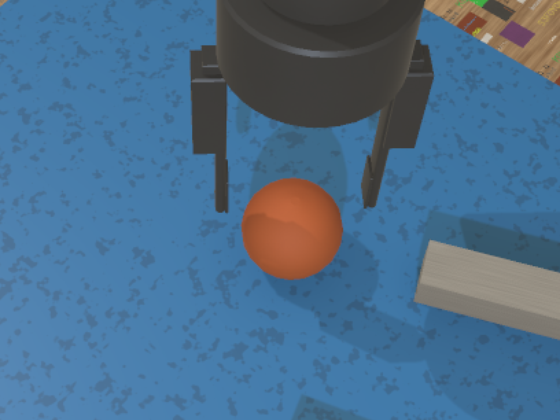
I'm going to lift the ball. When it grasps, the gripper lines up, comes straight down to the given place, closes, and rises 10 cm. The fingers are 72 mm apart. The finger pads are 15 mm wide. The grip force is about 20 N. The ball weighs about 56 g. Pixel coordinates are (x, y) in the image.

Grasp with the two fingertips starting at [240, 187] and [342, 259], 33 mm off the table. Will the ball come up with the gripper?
Yes
